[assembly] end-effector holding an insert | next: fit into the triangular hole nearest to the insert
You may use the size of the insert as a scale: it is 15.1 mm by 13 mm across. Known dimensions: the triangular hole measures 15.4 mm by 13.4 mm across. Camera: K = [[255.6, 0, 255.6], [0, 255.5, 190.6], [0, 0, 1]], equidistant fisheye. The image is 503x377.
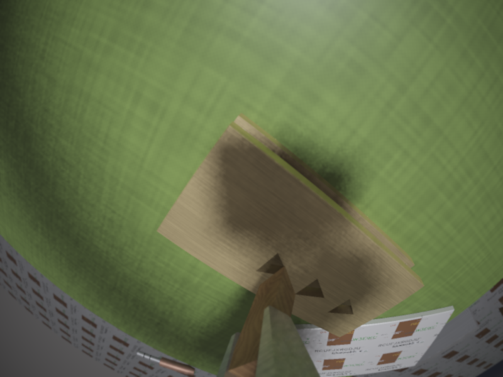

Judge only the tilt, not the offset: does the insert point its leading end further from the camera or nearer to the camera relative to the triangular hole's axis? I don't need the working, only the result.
further
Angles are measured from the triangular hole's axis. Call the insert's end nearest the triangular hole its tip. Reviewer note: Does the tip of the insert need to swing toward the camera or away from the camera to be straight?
The tip needs to swing 7° toward the camera.
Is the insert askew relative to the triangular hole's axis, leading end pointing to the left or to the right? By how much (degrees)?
7 degrees right
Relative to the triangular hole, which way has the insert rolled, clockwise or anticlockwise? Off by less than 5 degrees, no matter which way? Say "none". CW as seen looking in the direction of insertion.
none
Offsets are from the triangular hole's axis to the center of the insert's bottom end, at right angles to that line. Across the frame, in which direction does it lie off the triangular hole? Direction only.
right
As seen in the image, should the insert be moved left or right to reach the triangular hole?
Left
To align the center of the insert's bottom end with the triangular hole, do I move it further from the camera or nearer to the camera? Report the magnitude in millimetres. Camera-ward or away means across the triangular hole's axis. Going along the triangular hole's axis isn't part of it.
4.8 mm further
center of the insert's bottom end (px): (279, 282)
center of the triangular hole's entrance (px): (274, 267)
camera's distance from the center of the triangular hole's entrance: 11.5 cm
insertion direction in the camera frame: [0.13, -0.46, 0.88]
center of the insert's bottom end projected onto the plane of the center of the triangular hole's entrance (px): (281, 260)
